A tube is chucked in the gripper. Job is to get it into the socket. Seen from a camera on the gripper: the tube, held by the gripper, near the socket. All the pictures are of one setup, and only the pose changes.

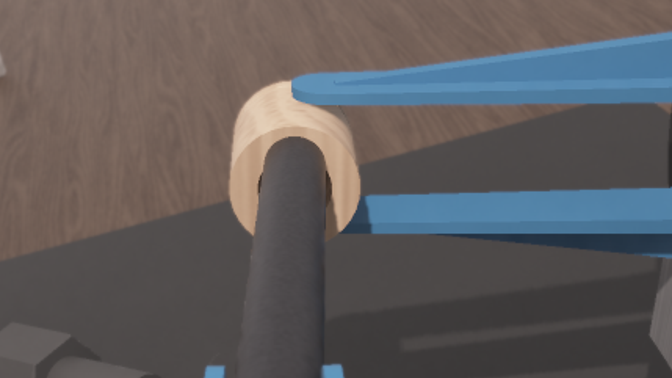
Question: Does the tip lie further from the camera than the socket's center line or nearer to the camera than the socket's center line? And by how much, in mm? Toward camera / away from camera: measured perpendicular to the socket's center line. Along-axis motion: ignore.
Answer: 4.9 mm nearer
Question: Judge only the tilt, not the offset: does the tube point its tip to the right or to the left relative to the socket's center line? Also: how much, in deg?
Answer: 2.5° right
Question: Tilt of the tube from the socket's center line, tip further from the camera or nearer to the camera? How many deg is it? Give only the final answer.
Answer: 0.4° nearer
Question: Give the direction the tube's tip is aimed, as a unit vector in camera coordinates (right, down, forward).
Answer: [0.02, -0.50, 0.86]

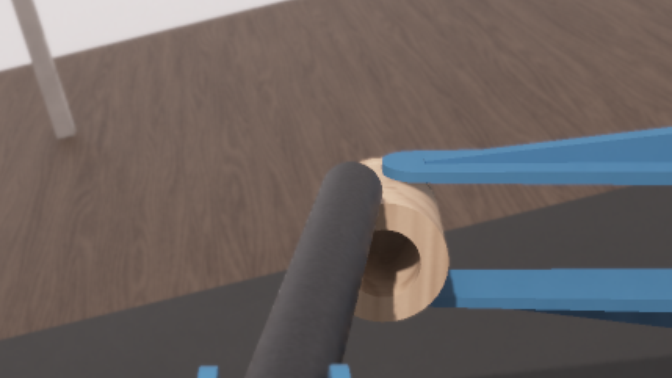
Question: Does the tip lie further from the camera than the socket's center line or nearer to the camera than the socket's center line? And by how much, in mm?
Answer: 14.7 mm nearer
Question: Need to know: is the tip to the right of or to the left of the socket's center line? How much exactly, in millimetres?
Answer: 5.1 mm left
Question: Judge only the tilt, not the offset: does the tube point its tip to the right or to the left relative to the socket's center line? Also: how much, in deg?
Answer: 6.3° right
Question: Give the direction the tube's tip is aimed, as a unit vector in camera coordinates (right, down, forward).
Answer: [0.15, -0.44, 0.88]

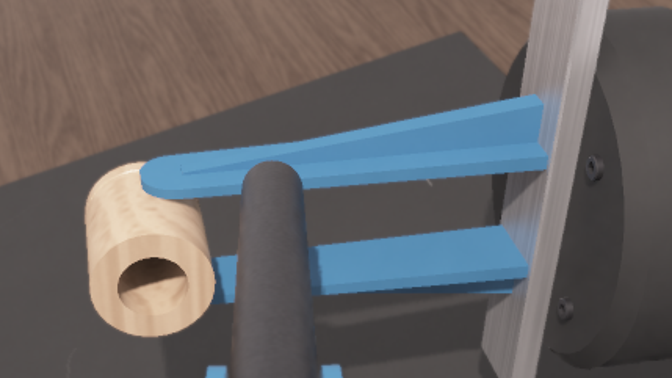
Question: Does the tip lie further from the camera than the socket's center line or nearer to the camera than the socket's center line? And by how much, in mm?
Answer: 17.4 mm nearer
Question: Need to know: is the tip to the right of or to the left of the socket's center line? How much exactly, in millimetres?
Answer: 25.1 mm right
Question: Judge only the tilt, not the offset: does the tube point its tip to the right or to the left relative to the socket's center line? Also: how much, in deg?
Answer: 7.0° right
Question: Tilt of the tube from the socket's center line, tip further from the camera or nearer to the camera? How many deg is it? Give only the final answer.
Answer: 13.0° further
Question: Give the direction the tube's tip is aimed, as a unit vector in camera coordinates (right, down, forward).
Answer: [-0.02, -0.45, 0.89]

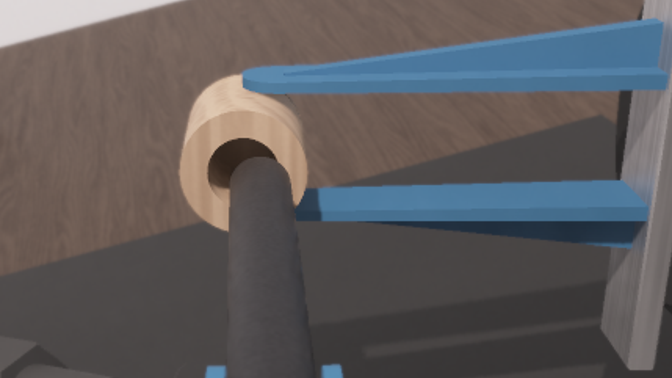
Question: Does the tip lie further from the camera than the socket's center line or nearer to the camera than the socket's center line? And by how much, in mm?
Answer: 0.3 mm nearer
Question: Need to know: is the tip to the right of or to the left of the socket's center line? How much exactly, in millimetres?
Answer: 3.1 mm right
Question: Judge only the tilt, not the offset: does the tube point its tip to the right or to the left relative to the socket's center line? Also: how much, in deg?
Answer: 1.1° left
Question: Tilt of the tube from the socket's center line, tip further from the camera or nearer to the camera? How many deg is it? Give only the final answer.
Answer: 0.4° nearer
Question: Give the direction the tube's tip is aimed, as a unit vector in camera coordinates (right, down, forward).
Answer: [-0.05, -0.46, 0.89]

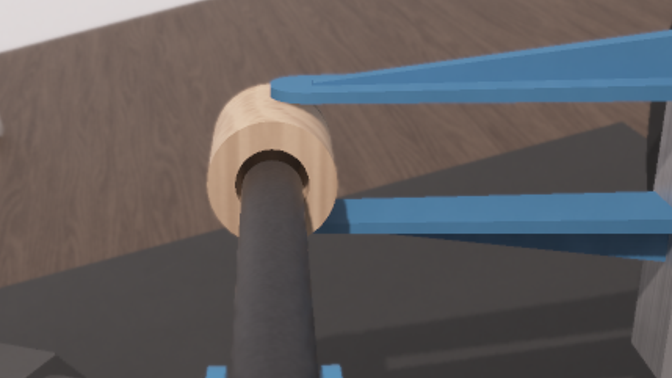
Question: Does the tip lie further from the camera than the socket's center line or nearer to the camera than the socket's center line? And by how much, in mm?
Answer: 0.0 mm
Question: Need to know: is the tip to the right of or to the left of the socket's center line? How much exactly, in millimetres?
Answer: 0.0 mm
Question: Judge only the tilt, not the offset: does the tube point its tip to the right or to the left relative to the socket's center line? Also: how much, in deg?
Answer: 0.0°
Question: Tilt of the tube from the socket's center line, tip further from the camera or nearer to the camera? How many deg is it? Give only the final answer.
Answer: 0.0°
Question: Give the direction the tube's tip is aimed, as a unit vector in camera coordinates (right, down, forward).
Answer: [-0.02, -0.45, 0.89]

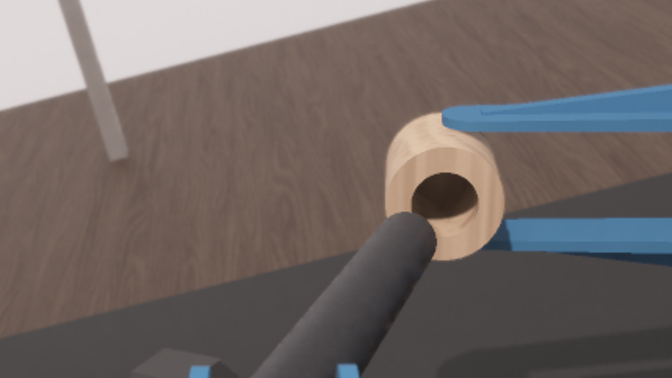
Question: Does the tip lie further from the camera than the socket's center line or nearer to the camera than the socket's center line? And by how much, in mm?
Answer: 2.1 mm nearer
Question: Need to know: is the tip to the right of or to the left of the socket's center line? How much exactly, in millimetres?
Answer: 7.7 mm left
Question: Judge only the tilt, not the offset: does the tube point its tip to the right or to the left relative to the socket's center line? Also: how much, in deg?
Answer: 10.3° right
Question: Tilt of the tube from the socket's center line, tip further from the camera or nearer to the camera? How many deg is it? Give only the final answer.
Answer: 7.0° further
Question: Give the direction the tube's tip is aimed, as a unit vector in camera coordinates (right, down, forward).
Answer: [0.26, -0.33, 0.91]

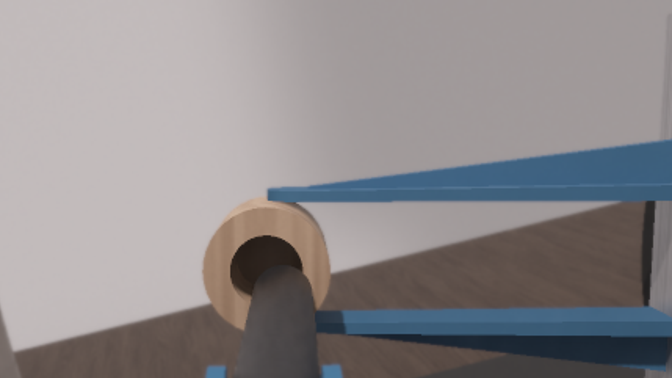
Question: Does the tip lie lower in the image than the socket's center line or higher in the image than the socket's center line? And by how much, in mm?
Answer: 4.2 mm lower
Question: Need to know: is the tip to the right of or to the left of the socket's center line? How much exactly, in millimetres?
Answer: 3.0 mm right
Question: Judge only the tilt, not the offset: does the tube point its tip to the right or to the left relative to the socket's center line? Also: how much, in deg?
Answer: 0.0°
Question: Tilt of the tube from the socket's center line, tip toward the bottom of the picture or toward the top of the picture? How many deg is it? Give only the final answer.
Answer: 0.0°
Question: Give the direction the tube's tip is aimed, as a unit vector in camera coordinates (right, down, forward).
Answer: [0.00, -0.20, 0.98]

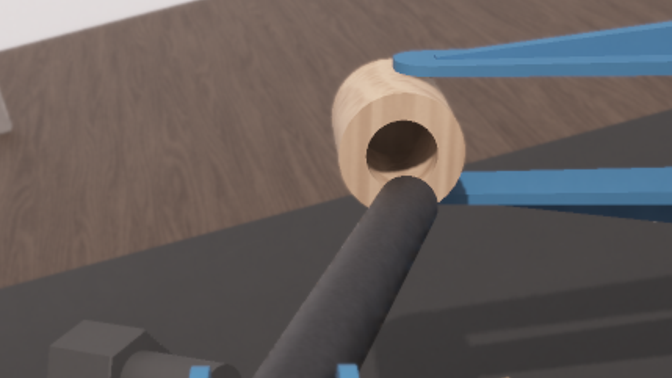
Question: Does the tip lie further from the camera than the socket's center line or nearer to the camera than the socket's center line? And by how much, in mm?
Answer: 4.5 mm further
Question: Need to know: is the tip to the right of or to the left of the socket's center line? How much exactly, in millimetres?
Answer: 1.9 mm left
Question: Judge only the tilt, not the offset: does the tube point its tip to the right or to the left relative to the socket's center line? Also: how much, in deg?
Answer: 15.0° right
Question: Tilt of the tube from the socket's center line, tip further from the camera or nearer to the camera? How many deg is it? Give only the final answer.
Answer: 7.3° further
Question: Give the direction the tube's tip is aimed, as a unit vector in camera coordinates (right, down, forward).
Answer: [0.26, -0.41, 0.87]
